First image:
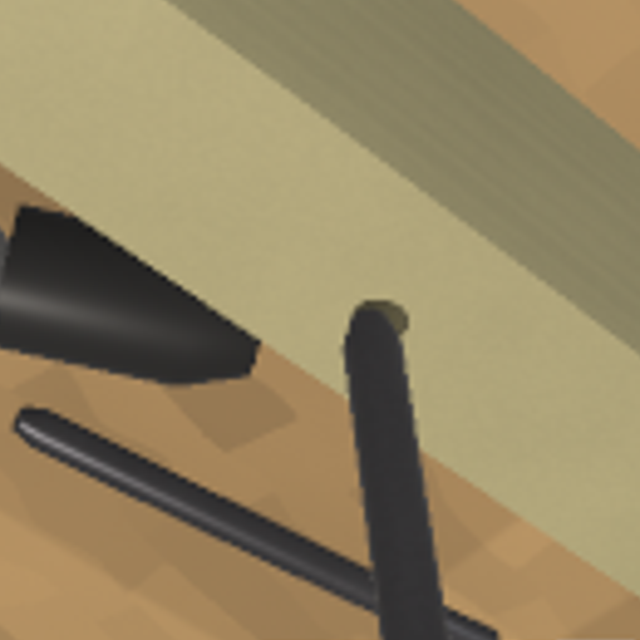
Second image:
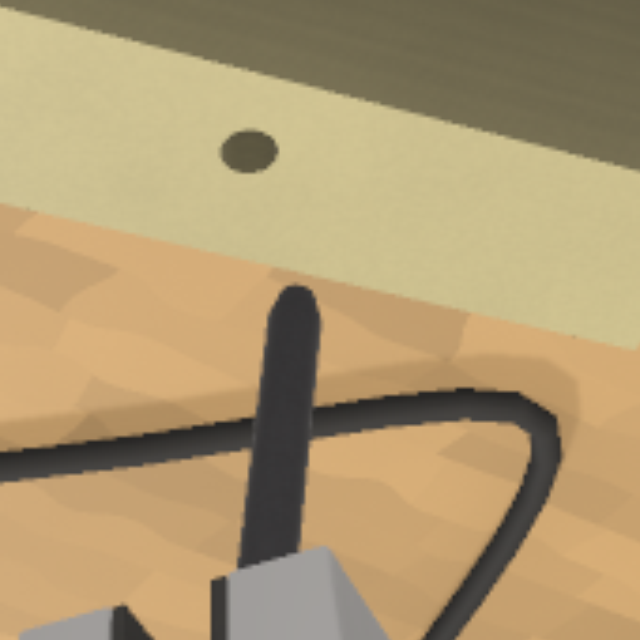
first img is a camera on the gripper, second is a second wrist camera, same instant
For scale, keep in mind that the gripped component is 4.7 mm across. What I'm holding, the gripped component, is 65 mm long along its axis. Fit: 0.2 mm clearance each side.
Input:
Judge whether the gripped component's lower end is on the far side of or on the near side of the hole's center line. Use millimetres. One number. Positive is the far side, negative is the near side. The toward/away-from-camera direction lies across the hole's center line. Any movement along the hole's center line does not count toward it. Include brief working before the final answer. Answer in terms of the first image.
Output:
The first image: tip at (369, 323), hole at (379, 321)
The second image: tip at (297, 297), hole at (249, 151)
Let g be the gap along the axis, d the offset away from the first image's camera, and s the offset to the right in the first image
s ≈ -0.8 mm
In the first image it looks 0.1 mm out along the axis: 0.65 g + 0.76 d = 0.1
In the second image it looks 12.8 mm out along the axis: 0.67 g - 0.7 d + 0.24 s = 12.8
Solving: g = 10.3 mm, d = -8.7 mm
Answer: -8.7
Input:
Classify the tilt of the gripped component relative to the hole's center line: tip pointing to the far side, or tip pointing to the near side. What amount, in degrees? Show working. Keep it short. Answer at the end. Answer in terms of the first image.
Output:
Tip at (369, 323)
20 mm back along its center line: (396, 511)
If it were straight, that would be at (362, 504)
The difference has a component of 7.7 px to the far side
At about 9.69 px/mm, that's 7.7 / 9.69 = 0.8 mm
Its rear end leans asin(0.8 / 20) = 2° that way, so its tip points to the near side
Answer: Near side, 2 degrees
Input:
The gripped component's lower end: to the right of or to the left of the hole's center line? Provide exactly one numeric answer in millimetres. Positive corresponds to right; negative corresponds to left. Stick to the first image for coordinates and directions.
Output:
-0.8
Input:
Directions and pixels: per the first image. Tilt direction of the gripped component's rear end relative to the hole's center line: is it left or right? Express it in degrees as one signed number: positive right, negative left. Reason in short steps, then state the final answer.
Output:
Tip at (369, 323)
20 mm back along its center line: (396, 511)
If it were straight, that would be at (362, 504)
The difference has a component of 34.1 px right
At about 13.87 px/mm, that's 34.1 / 13.87 = 2.5 mm
Its rear end leans asin(2.5 / 20) = 7° that way, so its tip points left
Answer: 7
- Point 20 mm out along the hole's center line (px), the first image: (374, 488)
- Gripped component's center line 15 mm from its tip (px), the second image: (282, 429)
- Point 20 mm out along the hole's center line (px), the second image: (257, 317)
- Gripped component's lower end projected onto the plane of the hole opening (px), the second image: (291, 215)
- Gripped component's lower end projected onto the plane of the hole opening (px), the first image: (372, 241)
